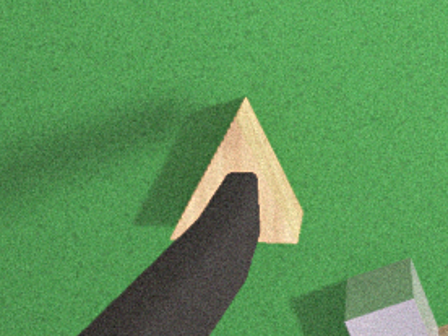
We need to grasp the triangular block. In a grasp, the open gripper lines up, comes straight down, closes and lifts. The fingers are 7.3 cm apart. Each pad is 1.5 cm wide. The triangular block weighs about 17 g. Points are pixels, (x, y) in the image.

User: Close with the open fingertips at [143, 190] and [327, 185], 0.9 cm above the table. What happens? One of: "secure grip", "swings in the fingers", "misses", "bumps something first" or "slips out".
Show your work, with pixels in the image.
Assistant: Way in: clear.
The fingers overlap it by 1.5 cm from their tips.
Width at the pads: 4.0 cm
Once gripped, the pads press on it about 25° from head-on.
Weight: about 17 g
Center of mass: [239, 186], 0.2 cm horizontally from the middle of where it's gripped
The pads can hold that.
Answer: secure grip
